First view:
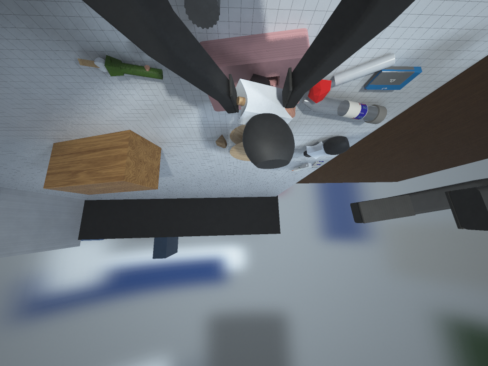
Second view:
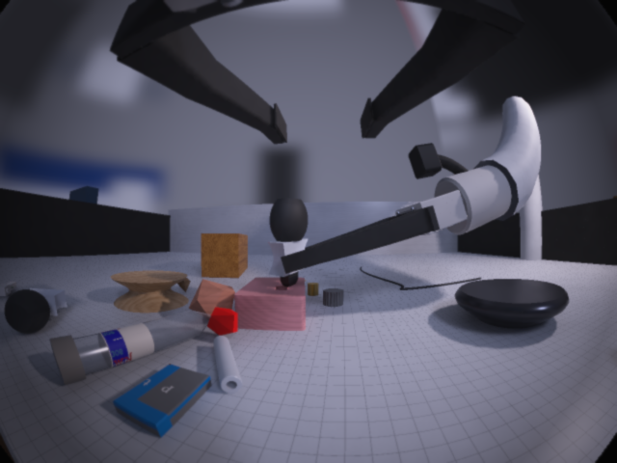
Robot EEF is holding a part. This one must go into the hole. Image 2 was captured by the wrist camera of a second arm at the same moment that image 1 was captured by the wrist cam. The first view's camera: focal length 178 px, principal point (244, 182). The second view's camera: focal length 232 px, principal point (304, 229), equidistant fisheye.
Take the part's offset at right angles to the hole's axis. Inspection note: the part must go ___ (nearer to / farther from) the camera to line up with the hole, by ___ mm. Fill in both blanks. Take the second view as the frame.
Nearer to, 9.1 mm

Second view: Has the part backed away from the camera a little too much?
Yes

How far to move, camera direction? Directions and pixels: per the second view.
9.1 mm toward the camera.

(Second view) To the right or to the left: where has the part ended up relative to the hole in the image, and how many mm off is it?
To the right, 7.4 mm

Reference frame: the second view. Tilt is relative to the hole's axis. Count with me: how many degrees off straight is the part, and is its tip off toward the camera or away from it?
6 degrees, away from the camera.

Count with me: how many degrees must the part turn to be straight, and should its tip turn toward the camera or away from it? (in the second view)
6 degrees, toward the camera.

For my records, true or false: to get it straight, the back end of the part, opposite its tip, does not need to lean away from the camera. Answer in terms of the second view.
False
